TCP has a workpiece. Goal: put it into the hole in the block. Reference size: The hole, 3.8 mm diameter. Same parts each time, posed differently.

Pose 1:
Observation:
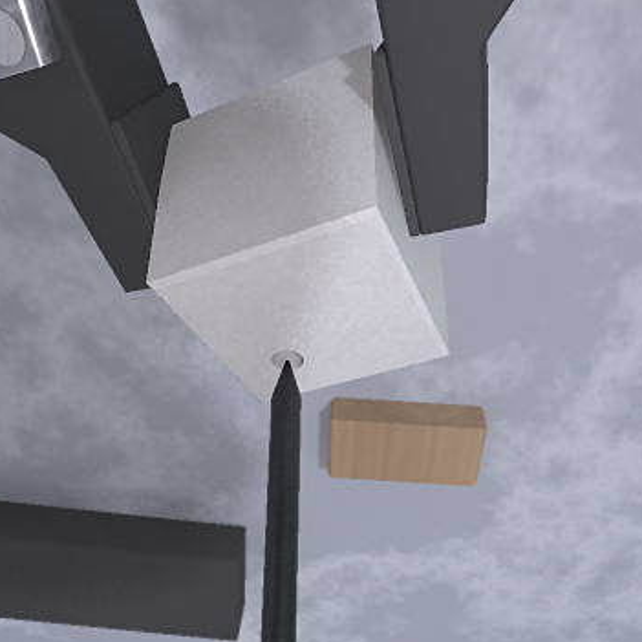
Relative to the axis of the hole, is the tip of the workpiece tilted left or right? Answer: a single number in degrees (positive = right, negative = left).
0

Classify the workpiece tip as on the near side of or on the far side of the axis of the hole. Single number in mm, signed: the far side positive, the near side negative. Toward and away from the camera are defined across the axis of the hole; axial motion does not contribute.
0.0

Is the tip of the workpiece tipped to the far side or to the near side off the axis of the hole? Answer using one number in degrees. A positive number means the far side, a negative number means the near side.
0

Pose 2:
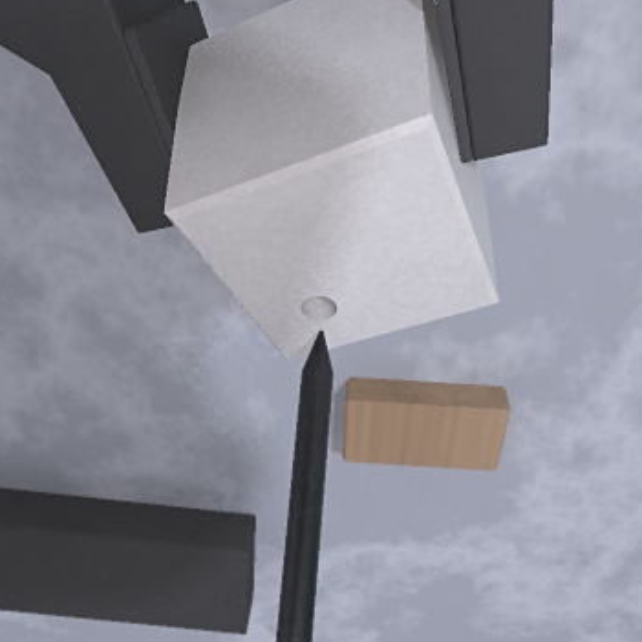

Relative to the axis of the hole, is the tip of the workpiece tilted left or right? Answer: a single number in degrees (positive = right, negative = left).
4

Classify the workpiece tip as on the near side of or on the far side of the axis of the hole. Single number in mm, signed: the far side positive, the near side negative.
3.5

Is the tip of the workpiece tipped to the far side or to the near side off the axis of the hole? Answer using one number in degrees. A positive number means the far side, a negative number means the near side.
-7
